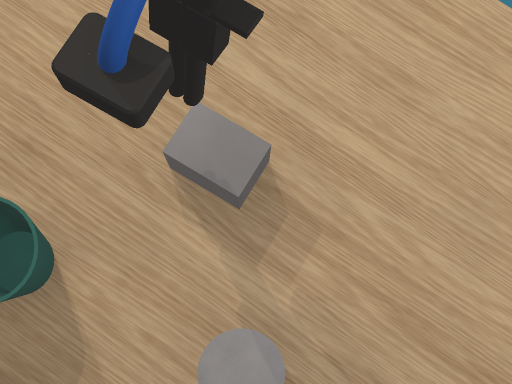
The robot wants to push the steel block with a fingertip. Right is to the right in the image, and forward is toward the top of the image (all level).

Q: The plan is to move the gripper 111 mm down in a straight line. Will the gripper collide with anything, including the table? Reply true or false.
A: true
